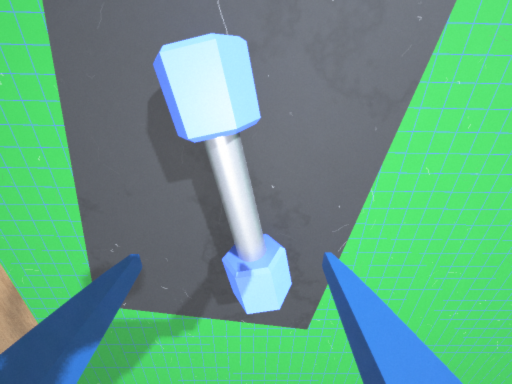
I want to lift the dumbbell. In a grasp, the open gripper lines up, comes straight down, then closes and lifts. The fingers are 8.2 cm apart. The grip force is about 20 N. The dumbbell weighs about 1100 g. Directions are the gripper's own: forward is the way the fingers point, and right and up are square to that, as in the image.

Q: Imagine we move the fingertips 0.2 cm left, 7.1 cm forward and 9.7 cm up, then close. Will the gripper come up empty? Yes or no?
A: Yes

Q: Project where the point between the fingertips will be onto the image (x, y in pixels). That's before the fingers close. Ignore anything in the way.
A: (231, 33)

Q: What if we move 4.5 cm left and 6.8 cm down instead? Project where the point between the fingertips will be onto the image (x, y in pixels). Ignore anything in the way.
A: (159, 349)

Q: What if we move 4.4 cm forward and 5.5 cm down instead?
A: (240, 274)

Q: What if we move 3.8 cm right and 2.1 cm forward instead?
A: (305, 231)

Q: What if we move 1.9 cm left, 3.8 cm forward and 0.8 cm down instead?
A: (207, 226)

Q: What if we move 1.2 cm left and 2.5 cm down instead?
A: (210, 297)

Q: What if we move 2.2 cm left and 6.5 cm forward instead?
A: (209, 195)
